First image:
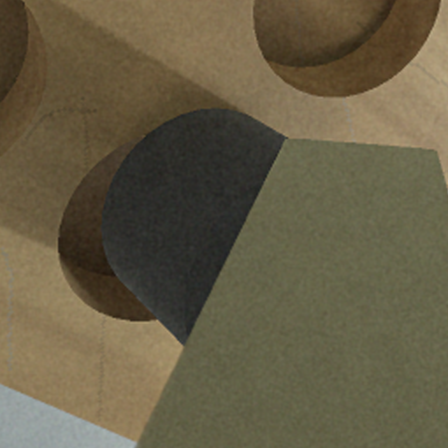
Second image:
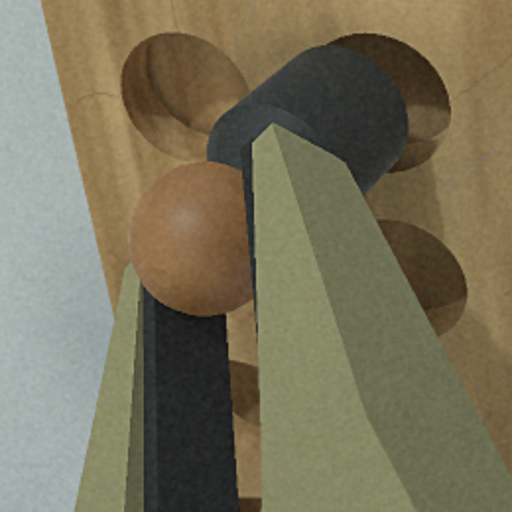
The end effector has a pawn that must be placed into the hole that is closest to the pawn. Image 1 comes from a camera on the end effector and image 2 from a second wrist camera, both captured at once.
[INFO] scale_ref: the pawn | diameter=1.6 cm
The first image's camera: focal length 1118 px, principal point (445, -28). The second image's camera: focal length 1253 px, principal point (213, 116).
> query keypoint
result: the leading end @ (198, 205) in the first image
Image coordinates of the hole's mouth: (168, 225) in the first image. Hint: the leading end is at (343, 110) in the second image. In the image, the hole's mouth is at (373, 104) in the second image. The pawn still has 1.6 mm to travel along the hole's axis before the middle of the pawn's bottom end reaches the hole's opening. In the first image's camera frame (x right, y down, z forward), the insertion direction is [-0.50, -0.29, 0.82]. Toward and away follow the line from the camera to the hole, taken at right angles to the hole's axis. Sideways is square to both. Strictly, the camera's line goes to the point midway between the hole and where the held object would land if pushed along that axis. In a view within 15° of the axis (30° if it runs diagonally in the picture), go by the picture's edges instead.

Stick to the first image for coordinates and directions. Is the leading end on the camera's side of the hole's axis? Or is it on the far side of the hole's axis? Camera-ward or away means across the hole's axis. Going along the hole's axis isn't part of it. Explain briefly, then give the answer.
The first image: leading end at (198, 205), hole at (168, 225)
The second image: leading end at (343, 110), hole at (373, 104)
Let g be the gap along the axis, d the offset away from the first image's camera, and s the offset to the right in the first image
s ≈ 2.8 mm
In the first image it looks -0.1 mm out along the axis: 0.56 g + 0.83 d - 0.02 s = -0.1
In the second image it looks 2.3 mm out along the axis: 0.52 g - 0.83 d + 0.22 s = 2.3
Solving: g = 1.5 mm, d = -1.1 mm
Answer: Camera's side

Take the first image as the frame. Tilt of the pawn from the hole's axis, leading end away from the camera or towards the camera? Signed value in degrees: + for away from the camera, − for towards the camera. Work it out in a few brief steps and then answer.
If it were straight, the pawn would be seen about 34° from end-on
It's seen about 32° from end-on
Its rear end leans 34 - 32 = 2° towards the camera, so its leading end points away from the camera
Answer: 2

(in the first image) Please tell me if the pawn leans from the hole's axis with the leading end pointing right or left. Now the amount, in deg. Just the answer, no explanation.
9 deg left
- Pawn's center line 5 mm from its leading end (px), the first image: (226, 226)
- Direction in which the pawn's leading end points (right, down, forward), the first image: [-0.59, -0.16, 0.79]
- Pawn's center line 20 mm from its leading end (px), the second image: (250, 196)
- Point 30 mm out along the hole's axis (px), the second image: (278, 248)
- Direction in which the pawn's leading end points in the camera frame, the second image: [0.53, -0.43, 0.73]
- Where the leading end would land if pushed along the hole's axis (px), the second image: (348, 104)
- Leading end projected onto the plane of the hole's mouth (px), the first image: (192, 195)

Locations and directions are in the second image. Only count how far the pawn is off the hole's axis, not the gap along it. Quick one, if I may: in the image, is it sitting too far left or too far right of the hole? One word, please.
left

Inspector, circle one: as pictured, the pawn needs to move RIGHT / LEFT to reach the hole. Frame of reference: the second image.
Right
